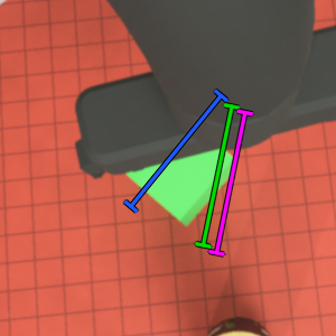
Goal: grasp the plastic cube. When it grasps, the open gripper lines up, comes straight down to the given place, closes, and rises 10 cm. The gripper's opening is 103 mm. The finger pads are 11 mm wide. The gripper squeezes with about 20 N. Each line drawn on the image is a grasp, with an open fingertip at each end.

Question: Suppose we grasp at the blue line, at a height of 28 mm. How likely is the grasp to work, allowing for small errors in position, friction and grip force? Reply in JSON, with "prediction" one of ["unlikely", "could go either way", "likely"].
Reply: {"prediction": "likely"}
